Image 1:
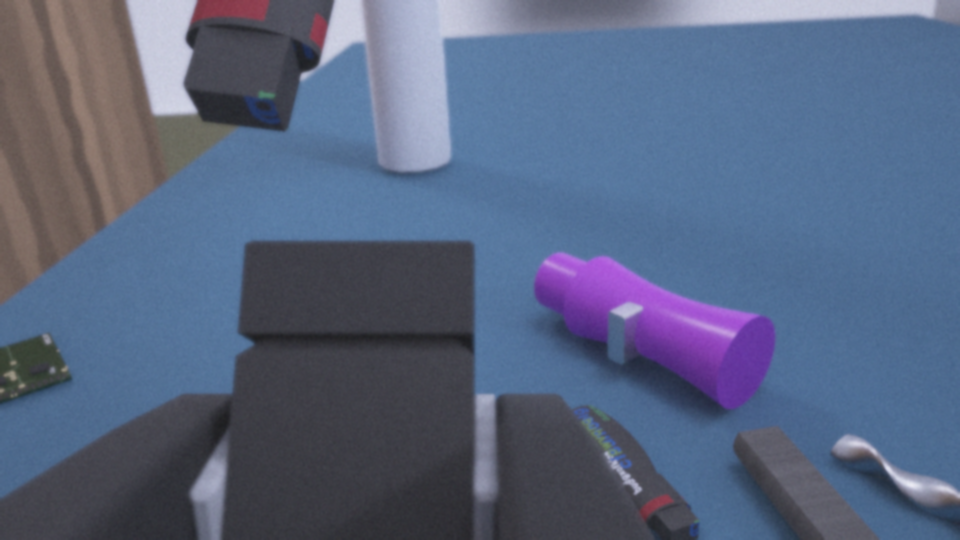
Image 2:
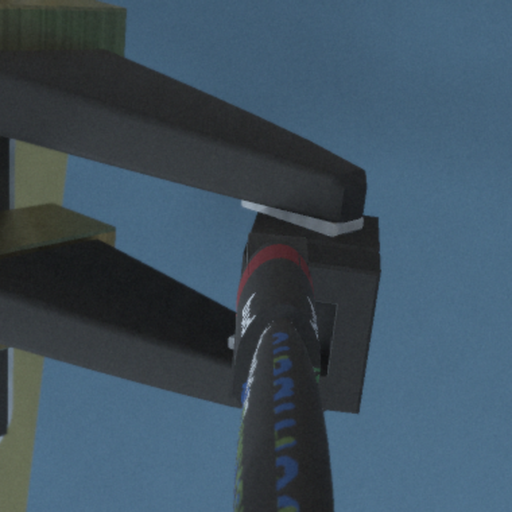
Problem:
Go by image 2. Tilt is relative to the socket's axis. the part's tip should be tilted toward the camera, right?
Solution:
no
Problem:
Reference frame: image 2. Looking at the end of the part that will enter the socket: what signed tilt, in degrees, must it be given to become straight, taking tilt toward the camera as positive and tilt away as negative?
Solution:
-7°
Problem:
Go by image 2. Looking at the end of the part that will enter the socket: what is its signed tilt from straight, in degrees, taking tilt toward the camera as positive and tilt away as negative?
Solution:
7°
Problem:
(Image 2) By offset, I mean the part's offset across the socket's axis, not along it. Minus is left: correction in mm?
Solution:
4.4 mm
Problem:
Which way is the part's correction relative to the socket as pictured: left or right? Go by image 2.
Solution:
Right
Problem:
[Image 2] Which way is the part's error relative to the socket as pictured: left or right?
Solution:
Left
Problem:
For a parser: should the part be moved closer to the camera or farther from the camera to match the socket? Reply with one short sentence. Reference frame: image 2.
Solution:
It should be moved farther from the camera.
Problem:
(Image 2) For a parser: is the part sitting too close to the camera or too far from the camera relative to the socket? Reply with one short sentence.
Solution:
It is too close to the camera.
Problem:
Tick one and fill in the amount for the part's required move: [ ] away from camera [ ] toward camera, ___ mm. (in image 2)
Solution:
Away from camera, 12.1 mm
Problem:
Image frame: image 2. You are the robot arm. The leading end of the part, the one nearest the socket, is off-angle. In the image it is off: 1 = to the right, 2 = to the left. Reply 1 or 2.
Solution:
2
